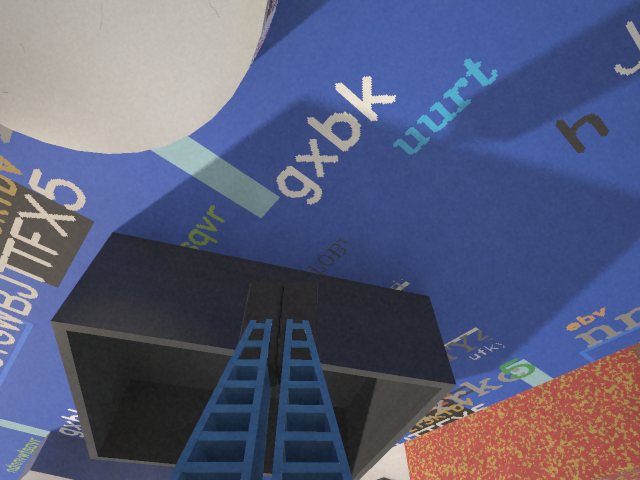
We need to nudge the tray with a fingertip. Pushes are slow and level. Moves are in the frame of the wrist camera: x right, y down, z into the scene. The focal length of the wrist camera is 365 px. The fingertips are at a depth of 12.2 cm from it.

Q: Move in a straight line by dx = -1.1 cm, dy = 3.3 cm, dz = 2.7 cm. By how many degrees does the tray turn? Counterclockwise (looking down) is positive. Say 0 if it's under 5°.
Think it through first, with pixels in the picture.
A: The push goes from [284, 294] to [262, 364].
In the picture, it goes mostly down.
The center of mass is at [256, 367]. Projected to the push's height, it's at [250, 407].
The push's line passes through the center of mass.
Pushing down, through the center of mass, slides it with almost no turn.
Answer: 0
